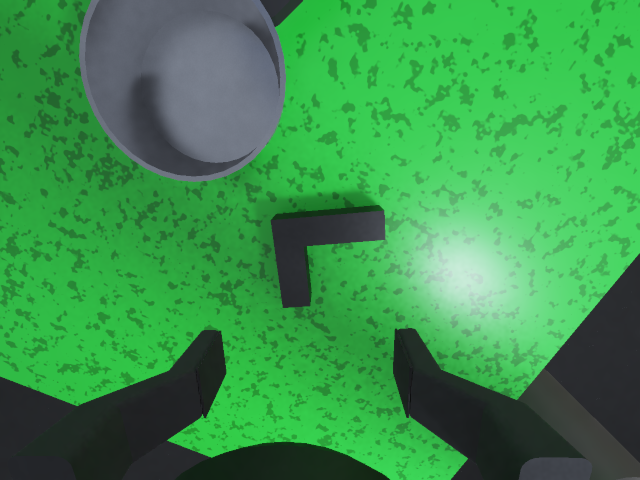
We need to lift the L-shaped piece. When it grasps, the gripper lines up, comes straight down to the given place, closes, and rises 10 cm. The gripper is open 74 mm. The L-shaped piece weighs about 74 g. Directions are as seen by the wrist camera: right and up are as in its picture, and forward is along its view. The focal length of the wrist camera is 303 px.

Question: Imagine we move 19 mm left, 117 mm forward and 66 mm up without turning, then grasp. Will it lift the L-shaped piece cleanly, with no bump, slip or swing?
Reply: No

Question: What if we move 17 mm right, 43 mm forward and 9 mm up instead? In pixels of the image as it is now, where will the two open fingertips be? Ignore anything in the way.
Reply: [277, 309] and [405, 307]

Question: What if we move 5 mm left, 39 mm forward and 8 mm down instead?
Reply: [237, 341] and [367, 340]

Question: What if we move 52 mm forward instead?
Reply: [250, 320] and [372, 319]

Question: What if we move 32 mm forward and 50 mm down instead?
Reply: [242, 422] and [379, 422]

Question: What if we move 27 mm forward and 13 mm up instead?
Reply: [240, 308] and [381, 306]

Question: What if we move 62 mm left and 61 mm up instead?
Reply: [83, 213] and [250, 210]

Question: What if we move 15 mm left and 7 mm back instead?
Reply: [183, 358] and [362, 357]
